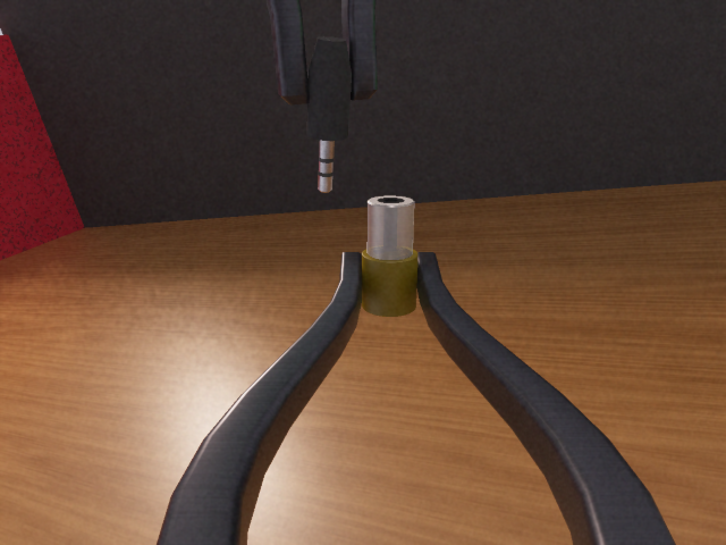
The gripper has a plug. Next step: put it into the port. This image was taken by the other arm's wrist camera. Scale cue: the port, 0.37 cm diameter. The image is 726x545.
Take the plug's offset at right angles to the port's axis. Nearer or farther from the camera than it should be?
nearer

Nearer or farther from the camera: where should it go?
farther

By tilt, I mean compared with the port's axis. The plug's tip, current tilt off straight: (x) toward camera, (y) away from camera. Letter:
y

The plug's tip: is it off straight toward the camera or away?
Away, by 11.2°.

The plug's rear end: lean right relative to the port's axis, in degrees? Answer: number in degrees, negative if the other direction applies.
+4.4

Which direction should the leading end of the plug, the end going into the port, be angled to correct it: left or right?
right
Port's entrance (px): (390, 200)
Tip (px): (324, 190)
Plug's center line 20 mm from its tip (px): (328, 108)
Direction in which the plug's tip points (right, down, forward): [-0.08, 0.86, 0.51]
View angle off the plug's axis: 67.5°
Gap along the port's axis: 5.3 mm
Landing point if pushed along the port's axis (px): (325, 212)
